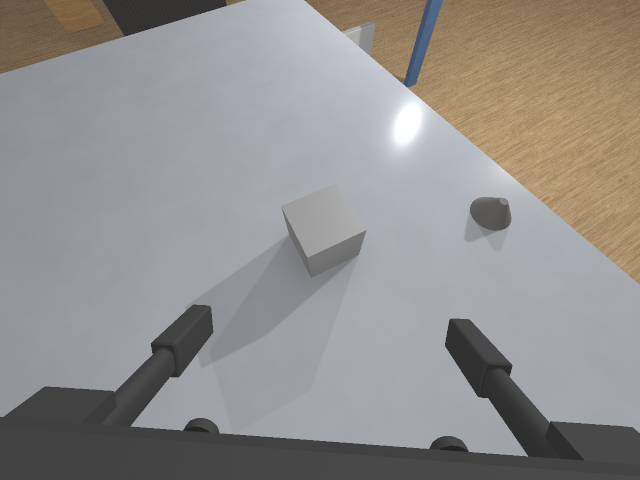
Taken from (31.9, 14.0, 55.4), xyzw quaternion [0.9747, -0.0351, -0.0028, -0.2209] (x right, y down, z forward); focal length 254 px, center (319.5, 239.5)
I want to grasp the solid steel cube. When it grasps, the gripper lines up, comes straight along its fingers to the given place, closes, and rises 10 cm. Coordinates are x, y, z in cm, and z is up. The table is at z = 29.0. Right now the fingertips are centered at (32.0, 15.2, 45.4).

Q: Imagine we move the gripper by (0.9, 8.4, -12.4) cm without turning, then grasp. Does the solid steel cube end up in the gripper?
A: No

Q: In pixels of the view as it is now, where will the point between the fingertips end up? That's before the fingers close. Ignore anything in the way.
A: (329, 249)

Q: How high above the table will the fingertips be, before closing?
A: 4.0 cm

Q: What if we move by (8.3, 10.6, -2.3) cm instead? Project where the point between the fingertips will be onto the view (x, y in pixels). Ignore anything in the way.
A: (442, 148)

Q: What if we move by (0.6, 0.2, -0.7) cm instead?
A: (342, 321)

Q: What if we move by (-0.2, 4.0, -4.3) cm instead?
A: (317, 264)

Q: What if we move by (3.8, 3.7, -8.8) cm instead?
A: (373, 284)

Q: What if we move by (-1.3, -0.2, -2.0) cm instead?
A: (298, 337)

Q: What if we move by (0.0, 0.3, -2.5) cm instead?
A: (326, 326)

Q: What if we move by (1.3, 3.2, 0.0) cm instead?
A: (350, 245)
